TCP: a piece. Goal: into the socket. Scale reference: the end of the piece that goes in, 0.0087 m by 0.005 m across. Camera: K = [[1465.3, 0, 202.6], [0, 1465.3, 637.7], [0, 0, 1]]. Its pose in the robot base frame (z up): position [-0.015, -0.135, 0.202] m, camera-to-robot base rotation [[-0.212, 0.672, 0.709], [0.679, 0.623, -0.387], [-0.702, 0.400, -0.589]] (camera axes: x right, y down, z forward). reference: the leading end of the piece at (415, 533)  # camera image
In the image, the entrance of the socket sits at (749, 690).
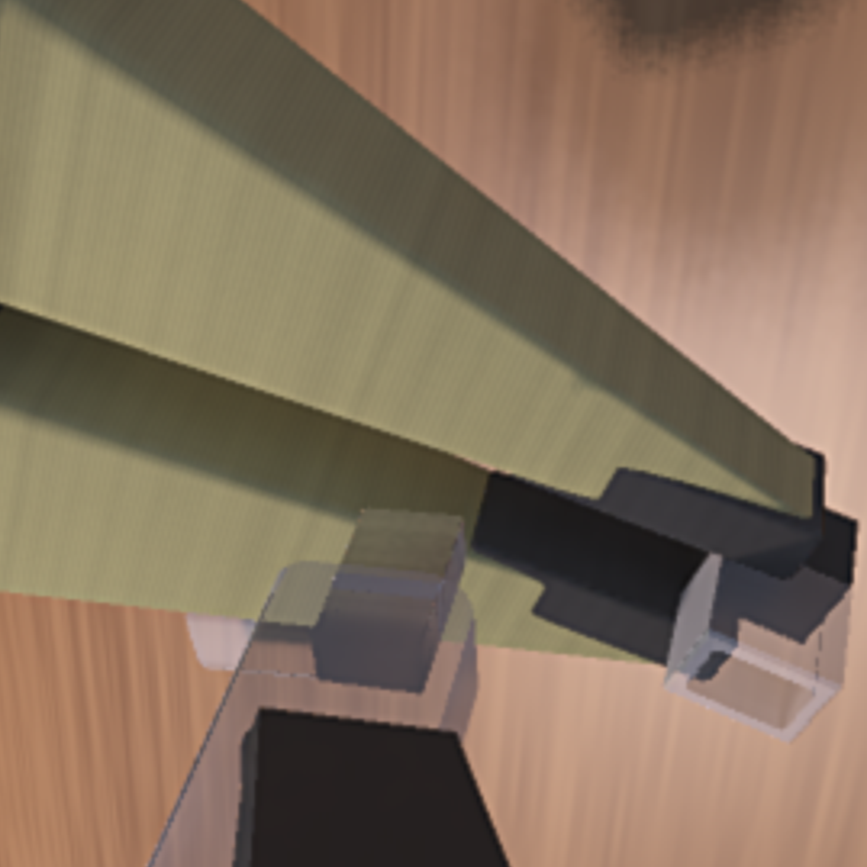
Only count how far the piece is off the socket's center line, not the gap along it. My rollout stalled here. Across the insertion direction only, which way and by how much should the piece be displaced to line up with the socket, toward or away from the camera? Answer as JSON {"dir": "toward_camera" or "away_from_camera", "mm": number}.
{"dir": "away_from_camera", "mm": 15.8}
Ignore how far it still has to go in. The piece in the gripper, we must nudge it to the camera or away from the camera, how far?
Away from the camera, 15.8 mm.
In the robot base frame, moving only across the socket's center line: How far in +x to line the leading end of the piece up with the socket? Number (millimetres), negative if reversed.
9.3
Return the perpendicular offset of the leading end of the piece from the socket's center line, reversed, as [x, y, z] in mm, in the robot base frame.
[9.3, 29.8, -15.0]
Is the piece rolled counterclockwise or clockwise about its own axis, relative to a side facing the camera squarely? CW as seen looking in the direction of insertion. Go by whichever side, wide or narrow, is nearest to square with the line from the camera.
counterclockwise
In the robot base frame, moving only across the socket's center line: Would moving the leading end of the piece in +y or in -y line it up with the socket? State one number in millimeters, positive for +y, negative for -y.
29.8
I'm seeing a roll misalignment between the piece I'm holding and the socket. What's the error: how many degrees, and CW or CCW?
23° CCW
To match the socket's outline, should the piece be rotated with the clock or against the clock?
with
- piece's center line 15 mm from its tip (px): (369, 658)
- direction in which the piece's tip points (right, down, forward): [0.33, -0.69, 0.64]
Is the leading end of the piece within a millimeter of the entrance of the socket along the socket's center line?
no
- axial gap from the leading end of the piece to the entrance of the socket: 7.8 mm
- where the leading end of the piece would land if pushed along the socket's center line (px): (438, 477)
